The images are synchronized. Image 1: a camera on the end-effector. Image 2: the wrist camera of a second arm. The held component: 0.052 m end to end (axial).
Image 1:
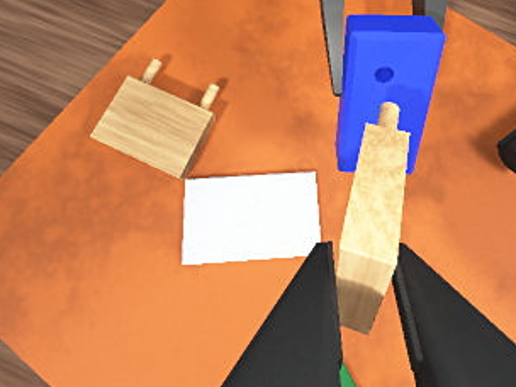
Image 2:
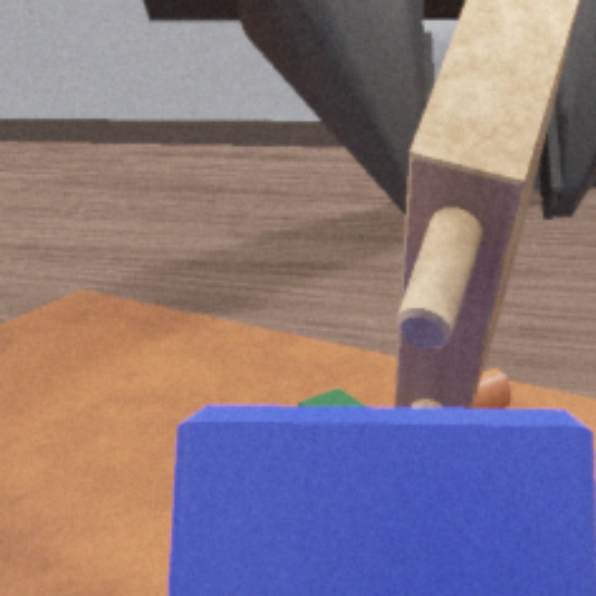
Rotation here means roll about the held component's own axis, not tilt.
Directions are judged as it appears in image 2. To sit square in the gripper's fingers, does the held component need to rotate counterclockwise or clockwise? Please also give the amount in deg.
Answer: counterclockwise, 2 deg
